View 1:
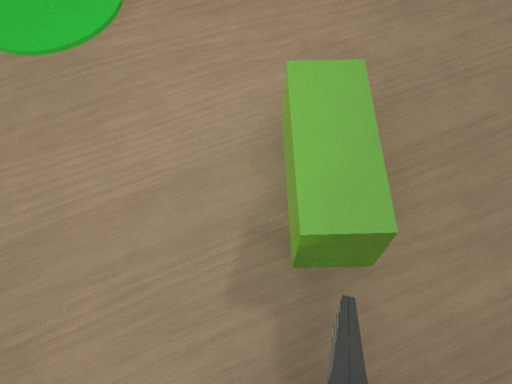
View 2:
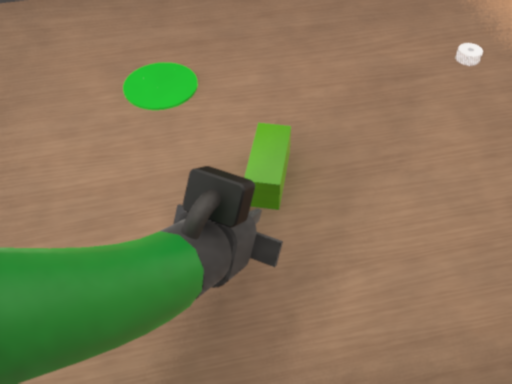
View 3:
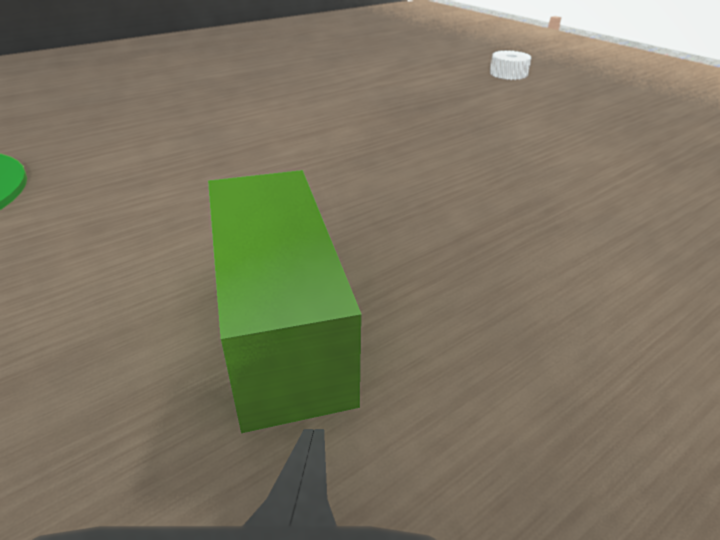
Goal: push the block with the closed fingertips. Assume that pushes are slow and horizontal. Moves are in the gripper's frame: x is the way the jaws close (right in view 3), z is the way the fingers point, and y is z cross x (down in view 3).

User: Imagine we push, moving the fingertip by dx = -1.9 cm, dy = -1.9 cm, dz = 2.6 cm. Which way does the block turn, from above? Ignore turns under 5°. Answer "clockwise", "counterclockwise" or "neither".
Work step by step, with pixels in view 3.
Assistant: The push goes from (314, 450) to (260, 357).
In view 3, it goes mostly up.
The center of mass is at (276, 282). Projected to the push's height, it's at (277, 292).
The push's line passes left of the center of mass.
Pushing up, left of the center of mass, turns it clockwise.
Answer: clockwise
